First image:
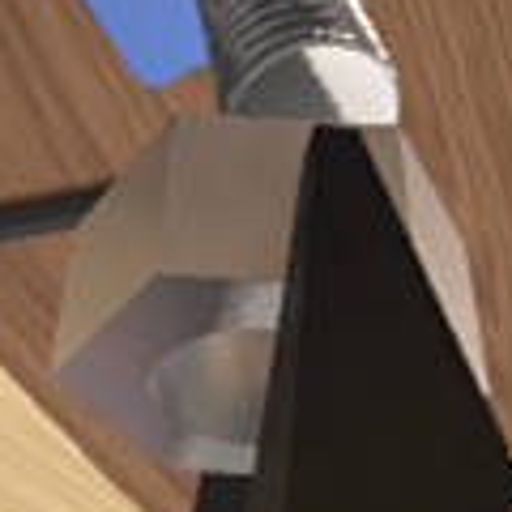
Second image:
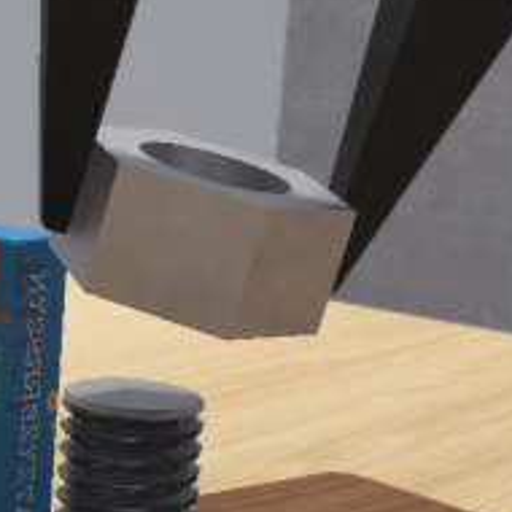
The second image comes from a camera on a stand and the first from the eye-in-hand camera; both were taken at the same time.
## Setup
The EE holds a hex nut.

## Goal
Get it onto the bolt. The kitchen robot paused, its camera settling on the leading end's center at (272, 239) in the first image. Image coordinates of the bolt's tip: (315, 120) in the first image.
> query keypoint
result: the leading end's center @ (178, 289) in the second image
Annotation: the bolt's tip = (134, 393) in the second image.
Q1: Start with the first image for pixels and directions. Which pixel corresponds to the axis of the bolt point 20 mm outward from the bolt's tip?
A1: (352, 219)
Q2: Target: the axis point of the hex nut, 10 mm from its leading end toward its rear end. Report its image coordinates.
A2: (272, 310)
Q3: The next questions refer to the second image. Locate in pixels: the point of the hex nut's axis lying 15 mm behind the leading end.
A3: (205, 199)
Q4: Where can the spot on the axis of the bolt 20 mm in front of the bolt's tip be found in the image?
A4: (142, 272)
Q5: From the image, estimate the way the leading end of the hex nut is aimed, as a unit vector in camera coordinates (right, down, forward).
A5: [-0.24, 0.94, 0.25]
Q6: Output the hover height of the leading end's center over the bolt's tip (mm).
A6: 18.8
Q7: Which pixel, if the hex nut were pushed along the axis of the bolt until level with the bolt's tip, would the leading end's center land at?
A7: (170, 406)
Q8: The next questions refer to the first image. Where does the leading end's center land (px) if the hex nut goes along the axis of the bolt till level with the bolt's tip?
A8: (247, 142)
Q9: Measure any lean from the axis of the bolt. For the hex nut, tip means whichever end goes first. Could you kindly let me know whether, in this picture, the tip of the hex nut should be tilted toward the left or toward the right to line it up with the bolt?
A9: The tip should be tilted toward the left.
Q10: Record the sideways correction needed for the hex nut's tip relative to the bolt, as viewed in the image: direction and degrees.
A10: Left, 12°
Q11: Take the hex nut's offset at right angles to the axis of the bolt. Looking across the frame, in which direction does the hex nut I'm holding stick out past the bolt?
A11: To the left.
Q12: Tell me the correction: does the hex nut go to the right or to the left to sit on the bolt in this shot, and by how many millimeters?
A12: To the right, 9.2 millimeters
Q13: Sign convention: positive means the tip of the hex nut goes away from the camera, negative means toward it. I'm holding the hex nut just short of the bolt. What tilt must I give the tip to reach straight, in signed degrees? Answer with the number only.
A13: 6
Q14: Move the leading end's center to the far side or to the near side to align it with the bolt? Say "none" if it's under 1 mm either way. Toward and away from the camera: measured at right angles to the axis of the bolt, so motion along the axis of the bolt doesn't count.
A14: none
